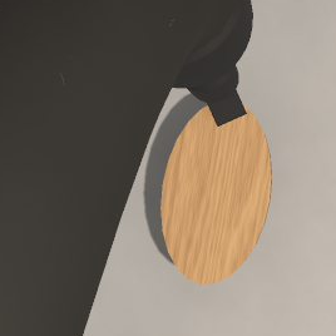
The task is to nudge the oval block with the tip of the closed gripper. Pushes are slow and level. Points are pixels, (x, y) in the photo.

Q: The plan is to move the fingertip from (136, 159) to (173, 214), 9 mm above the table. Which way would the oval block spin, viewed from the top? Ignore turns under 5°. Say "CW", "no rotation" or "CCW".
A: CCW
